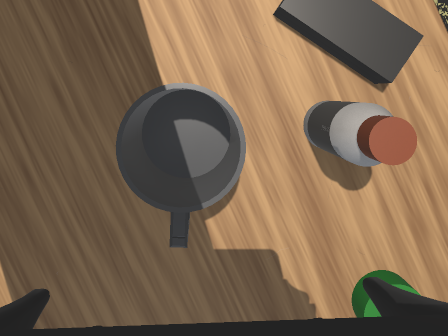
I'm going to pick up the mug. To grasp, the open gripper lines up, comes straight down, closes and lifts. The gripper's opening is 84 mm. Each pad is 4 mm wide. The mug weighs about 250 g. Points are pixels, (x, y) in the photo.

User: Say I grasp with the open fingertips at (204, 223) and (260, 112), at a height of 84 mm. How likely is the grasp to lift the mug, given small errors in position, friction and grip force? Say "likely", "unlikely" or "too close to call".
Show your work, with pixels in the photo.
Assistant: Way in: clear.
The fingers overlap it by 14 mm from their tips.
They meet a corner or a slope.
That's too steep for friction to hold.
Answer: unlikely
